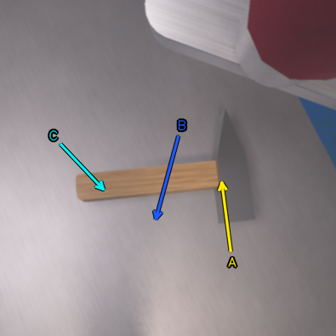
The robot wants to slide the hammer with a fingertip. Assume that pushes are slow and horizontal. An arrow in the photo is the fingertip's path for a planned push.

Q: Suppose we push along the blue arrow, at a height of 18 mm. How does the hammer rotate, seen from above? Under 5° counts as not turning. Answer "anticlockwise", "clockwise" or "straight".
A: anticlockwise
